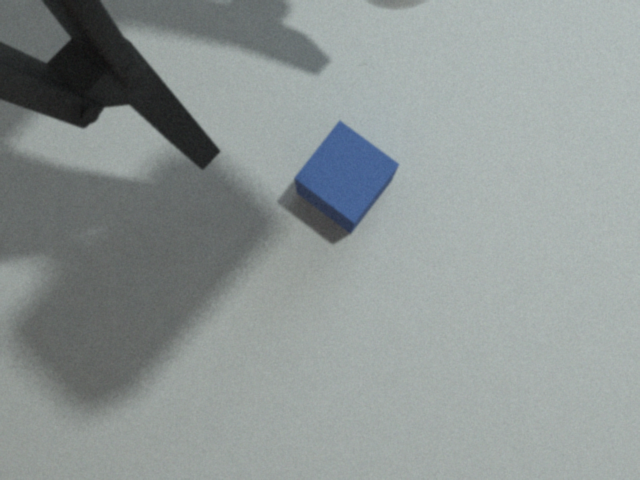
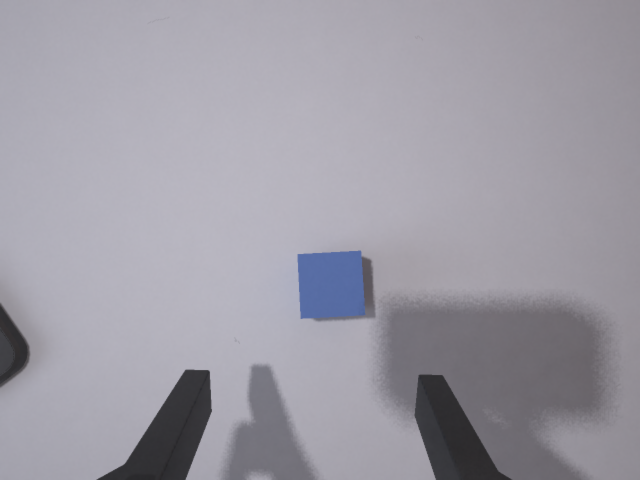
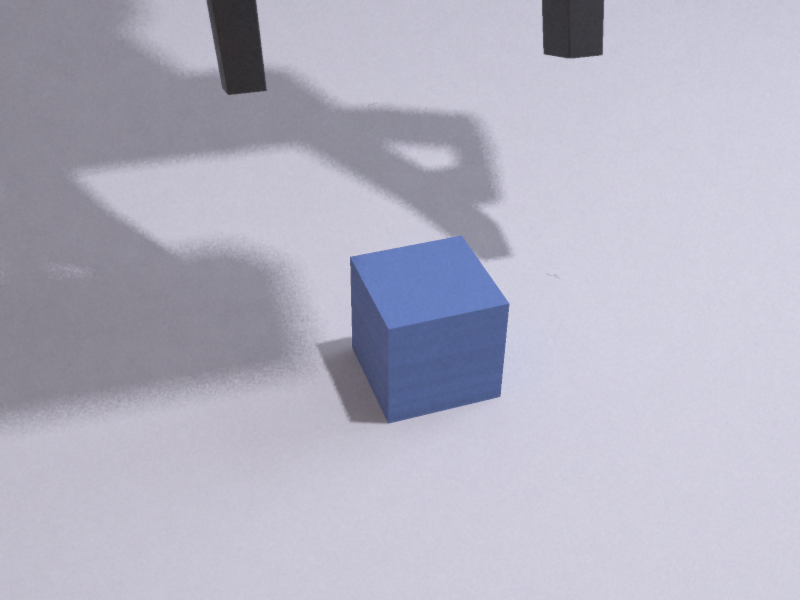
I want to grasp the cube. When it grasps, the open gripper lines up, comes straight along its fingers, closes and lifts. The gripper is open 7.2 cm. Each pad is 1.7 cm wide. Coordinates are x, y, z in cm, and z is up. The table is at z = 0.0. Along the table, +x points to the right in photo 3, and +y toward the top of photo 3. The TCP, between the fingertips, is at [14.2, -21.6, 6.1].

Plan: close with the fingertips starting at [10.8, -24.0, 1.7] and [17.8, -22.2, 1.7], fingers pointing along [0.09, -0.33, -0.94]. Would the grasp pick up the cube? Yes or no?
No
